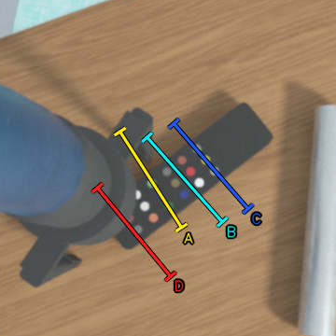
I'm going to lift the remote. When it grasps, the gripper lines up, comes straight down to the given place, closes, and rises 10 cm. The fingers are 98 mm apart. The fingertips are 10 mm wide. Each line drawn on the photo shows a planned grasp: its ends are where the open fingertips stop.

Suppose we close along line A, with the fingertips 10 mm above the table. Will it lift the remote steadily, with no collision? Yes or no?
Yes
